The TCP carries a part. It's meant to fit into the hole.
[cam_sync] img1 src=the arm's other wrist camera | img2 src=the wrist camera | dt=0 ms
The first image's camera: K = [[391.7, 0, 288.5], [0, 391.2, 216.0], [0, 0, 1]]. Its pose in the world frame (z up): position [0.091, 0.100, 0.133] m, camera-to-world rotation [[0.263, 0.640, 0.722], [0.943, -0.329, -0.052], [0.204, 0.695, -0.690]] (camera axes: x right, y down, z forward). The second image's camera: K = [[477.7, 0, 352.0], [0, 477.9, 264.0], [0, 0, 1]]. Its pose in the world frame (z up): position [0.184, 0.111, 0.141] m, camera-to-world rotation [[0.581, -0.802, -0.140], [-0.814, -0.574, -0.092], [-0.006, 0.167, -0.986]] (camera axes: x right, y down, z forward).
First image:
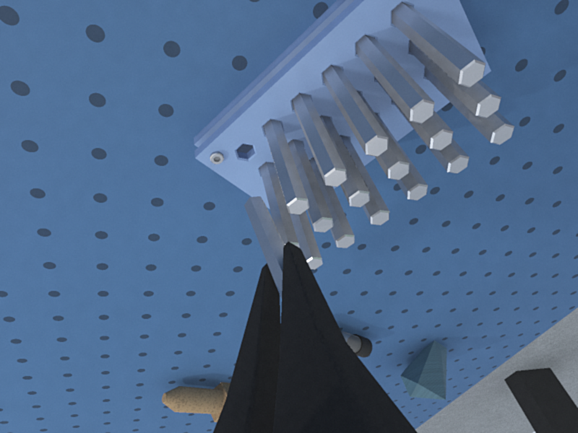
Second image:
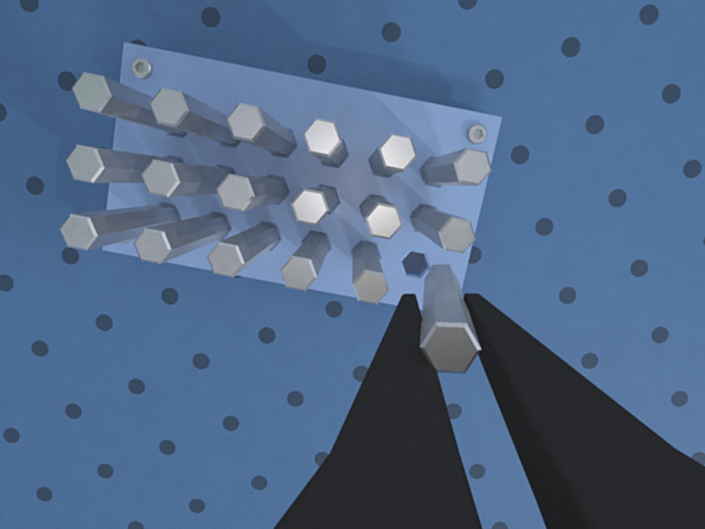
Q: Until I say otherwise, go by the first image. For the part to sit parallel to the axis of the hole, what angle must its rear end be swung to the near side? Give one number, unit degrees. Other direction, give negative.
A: -5

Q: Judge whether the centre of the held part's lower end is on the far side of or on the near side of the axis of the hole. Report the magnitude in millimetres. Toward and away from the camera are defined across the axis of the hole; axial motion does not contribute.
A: far side, 2.6 mm

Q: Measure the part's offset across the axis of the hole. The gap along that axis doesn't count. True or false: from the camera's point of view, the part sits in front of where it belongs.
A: False

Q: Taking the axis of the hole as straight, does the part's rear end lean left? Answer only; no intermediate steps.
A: no

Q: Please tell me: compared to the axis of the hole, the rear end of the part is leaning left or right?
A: right

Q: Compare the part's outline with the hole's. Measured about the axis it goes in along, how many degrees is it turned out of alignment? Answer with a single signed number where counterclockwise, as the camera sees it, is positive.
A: +11 degrees
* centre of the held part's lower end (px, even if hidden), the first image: (254, 203)
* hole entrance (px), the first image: (245, 152)
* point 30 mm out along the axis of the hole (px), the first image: (258, 207)
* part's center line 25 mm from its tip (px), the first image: (276, 254)
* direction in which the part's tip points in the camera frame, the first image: [-0.32, -0.60, 0.74]
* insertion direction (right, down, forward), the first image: [-0.20, -0.69, 0.69]
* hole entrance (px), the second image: (415, 264)
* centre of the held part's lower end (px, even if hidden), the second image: (441, 278)
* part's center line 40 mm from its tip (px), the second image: (447, 326)
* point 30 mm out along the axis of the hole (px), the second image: (432, 287)
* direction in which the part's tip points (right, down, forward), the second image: [0.16, -0.14, 0.98]
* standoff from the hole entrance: 25.1 mm
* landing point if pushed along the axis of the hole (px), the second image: (424, 259)
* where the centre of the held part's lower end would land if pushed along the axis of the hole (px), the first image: (244, 158)

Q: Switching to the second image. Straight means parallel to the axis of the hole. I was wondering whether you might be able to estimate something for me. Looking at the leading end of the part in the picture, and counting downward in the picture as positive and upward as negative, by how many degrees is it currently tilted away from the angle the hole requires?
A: +2°

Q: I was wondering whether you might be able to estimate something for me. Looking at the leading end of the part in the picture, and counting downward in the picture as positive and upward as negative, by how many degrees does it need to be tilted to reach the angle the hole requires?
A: -2°
